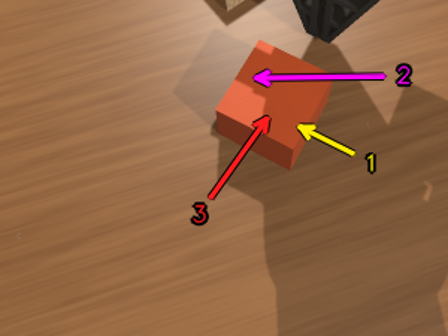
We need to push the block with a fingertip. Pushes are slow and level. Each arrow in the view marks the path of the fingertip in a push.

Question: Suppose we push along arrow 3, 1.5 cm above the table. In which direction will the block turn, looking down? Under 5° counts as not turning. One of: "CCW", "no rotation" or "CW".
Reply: no rotation
